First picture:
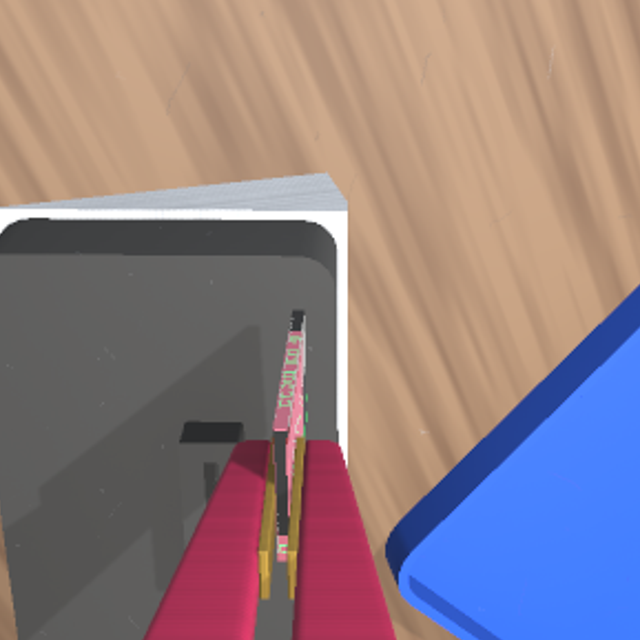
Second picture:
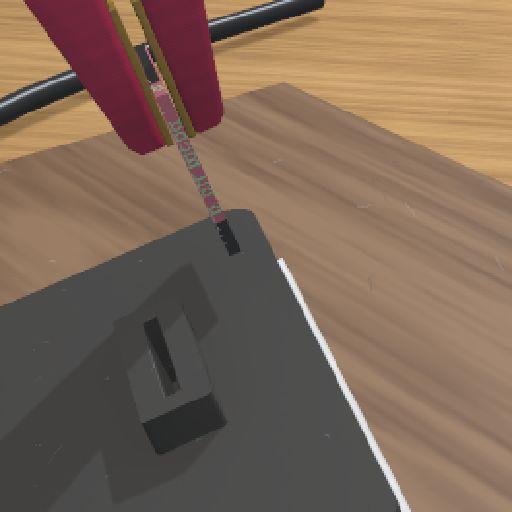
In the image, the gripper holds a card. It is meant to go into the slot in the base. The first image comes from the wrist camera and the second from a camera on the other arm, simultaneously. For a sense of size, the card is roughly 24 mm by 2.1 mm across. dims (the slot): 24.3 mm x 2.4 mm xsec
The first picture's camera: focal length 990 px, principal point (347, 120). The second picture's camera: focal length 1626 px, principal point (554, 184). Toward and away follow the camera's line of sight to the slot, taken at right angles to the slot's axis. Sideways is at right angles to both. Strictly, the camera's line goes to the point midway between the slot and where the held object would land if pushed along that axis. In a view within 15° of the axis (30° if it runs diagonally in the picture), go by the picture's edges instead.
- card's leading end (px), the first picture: (299, 369)
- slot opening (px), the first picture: (212, 517)
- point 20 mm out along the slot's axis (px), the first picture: (195, 601)
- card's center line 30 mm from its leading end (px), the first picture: (283, 488)
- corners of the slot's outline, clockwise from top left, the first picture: (203, 463), (216, 463), (221, 569), (209, 569)
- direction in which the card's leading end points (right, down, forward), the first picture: [0.04, -0.35, 0.94]
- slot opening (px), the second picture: (160, 354)
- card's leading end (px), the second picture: (222, 224)
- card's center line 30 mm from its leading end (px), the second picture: (153, 78)
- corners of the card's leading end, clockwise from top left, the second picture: (203, 198), (214, 193), (241, 251), (229, 256)
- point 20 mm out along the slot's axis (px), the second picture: (109, 250)
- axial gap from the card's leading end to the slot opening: 0.5 mm
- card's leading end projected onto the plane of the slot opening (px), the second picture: (223, 226)
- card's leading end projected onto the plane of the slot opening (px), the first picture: (300, 367)

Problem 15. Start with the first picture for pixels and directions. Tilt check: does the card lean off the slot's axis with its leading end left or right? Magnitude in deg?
right, 1°

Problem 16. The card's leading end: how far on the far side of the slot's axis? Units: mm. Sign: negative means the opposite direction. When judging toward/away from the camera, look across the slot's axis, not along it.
-35.0

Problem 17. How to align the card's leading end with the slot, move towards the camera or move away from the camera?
away

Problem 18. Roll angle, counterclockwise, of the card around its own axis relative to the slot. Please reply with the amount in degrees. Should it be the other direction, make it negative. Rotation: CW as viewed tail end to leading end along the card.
0

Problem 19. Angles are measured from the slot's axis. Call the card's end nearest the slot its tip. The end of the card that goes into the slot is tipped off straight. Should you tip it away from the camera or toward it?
away

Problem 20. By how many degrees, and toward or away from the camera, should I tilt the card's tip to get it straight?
2 degrees, away from the camera.
